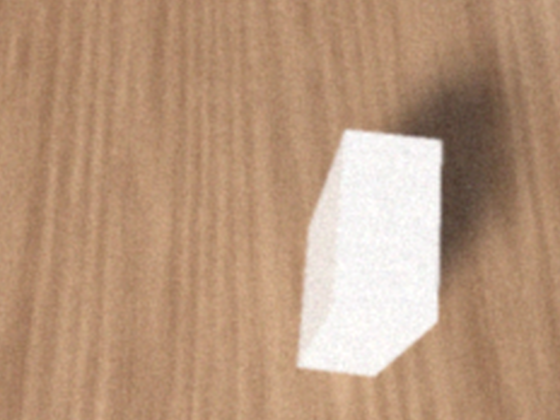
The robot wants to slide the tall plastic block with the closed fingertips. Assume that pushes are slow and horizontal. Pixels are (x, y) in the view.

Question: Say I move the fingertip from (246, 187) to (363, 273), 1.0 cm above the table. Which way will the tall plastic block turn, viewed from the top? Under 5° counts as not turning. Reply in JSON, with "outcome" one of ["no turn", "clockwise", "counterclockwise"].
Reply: {"outcome": "clockwise"}
